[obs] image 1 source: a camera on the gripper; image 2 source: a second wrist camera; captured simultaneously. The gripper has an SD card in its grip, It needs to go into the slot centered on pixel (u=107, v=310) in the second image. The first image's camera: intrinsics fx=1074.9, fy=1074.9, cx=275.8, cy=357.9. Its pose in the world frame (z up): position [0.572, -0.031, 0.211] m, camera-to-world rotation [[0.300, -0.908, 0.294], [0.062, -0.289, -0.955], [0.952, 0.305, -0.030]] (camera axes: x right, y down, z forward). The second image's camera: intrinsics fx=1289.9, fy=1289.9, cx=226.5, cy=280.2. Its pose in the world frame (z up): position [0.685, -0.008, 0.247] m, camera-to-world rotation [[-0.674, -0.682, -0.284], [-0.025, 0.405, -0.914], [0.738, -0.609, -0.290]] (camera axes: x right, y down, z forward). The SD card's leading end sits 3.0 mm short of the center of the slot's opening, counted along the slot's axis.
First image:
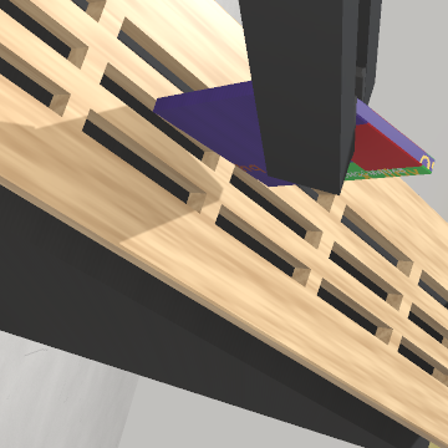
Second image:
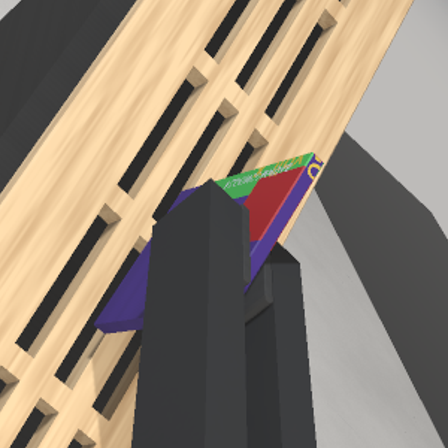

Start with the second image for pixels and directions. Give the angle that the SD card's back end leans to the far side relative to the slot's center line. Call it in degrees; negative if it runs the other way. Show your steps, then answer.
Leading end at (143, 261)
30 mm back along its center line: (264, 234)
If it were straight, that would be at (281, 213)
The difference has a component of 22.0 px to the near side
At about 6.13 px/mm, that's 22.0 / 6.13 = 3.6 mm
Its back end leans asin(3.6 / 30) = 7° that way, so its leading end points to the far side
Final answer: -7
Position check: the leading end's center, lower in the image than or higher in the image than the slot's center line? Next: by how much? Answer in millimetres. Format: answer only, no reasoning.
higher, 5.0 mm
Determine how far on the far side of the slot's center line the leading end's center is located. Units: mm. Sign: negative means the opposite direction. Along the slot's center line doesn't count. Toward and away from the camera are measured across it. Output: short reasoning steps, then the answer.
The second image: leading end at (143, 261), slot at (107, 310)
The first image: leading end at (214, 144), slot at (164, 120)
Let g be the gap along the axis, d the offset away from the second image's camera, and s the offset downward in the second image
s ≈ -5.0 mm
In the second image it looks 6.8 mm out along the axis: 0.56 g + 0.83 d + 0.02 s = 6.8
In the first image it looks 3.7 mm across the axis (down is positive): 0.91 d + 0.42 s = 3.7
Solving: g = 2.9 mm, d = 6.4 mm
Final answer: 6.4
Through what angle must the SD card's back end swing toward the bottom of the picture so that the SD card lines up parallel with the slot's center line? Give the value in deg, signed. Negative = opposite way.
-3
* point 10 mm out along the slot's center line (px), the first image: (215, 119)
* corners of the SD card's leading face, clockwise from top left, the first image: (156, 98), (271, 174), (267, 187), (151, 111)
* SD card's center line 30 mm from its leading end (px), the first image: (367, 125)
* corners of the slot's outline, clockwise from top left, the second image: (139, 235), (156, 250), (72, 390), (53, 375)
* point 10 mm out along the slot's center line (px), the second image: (147, 298)
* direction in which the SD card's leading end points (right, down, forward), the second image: [-0.54, 0.09, 0.84]
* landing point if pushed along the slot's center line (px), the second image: (131, 265)
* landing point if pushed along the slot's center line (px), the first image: (200, 144)
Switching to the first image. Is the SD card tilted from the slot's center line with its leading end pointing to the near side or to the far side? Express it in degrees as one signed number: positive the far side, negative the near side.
6
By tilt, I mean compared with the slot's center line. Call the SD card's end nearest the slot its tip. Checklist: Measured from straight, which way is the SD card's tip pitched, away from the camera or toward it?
The tip is pitched 6° away from the camera.
